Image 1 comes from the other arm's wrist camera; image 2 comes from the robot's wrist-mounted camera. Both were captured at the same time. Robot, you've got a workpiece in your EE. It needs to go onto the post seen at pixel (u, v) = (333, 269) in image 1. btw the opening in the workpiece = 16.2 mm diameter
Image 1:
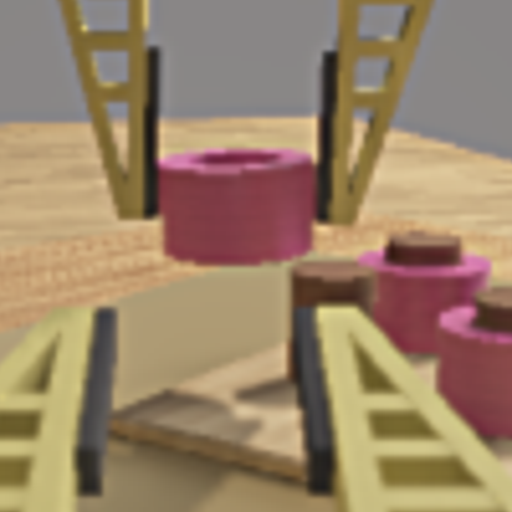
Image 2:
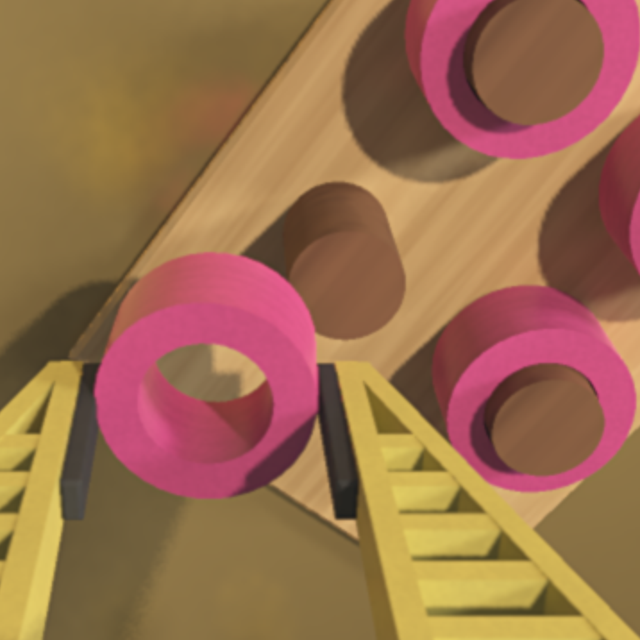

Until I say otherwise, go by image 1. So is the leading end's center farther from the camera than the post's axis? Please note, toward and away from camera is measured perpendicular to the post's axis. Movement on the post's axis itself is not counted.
No

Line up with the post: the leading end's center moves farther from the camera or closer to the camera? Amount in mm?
7.8 mm farther

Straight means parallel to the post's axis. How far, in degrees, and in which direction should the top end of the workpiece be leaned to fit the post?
3° to the right

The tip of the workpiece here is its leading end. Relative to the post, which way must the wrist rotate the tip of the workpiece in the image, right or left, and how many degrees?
Left, 3 degrees
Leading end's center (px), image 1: (238, 250)
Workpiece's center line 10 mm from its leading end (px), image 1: (236, 192)
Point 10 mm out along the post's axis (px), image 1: (335, 213)
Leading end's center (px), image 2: (214, 346)
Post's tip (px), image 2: (346, 286)
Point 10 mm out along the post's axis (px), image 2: (353, 318)
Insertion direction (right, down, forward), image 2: [0.02, -0.48, 0.88]
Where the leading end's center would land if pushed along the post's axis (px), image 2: (214, 331)
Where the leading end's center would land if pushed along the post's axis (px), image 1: (237, 276)

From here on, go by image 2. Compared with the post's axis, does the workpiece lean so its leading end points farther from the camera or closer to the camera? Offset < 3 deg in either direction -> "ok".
ok
